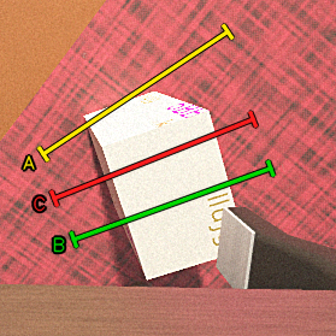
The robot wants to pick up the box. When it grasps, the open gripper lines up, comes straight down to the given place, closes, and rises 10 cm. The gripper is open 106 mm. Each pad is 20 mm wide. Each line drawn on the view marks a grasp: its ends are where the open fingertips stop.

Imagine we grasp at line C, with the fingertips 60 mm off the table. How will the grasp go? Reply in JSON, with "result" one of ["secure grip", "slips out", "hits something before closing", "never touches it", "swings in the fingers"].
{"result": "secure grip"}
